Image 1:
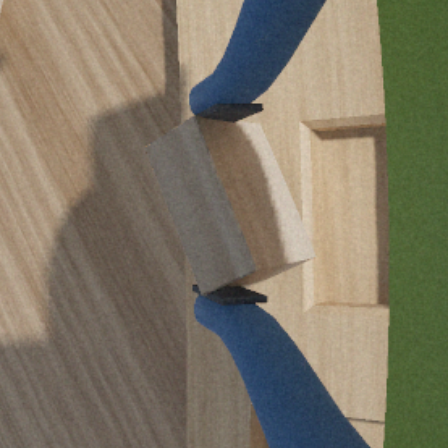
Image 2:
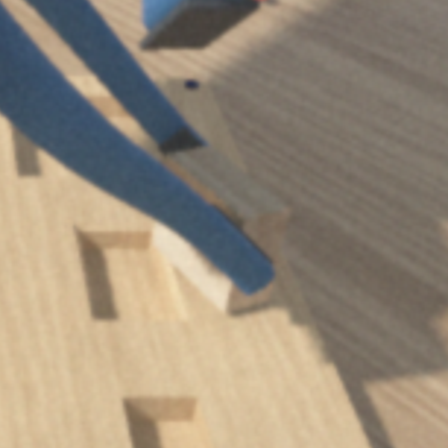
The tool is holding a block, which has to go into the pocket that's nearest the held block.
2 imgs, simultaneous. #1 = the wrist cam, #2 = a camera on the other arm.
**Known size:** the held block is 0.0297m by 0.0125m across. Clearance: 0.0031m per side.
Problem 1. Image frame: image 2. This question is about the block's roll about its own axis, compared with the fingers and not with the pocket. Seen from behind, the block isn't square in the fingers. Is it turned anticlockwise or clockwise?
anticlockwise
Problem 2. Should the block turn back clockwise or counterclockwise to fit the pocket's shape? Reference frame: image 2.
clockwise
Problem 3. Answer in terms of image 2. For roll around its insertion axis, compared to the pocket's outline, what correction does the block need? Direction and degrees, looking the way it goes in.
Clockwise 23.1°
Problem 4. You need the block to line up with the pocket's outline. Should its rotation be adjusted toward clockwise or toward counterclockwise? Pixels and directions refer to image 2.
It should be adjusted toward clockwise.
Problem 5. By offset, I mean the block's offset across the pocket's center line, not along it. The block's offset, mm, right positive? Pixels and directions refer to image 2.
19.0 mm
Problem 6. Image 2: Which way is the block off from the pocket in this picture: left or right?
right
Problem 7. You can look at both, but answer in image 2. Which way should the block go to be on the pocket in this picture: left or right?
left
